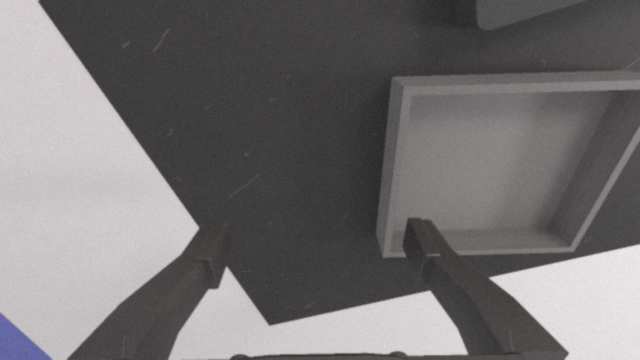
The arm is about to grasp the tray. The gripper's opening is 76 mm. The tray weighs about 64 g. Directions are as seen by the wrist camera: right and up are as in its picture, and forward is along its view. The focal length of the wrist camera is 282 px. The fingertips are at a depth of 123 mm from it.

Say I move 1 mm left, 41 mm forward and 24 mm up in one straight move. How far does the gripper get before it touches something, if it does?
About 32 mm

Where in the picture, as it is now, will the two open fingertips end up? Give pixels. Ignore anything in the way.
[251, 179] and [382, 178]

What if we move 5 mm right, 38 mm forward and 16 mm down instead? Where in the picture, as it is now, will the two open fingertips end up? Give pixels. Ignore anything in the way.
[260, 249] and [393, 247]

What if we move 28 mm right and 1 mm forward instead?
[295, 234] and [467, 231]
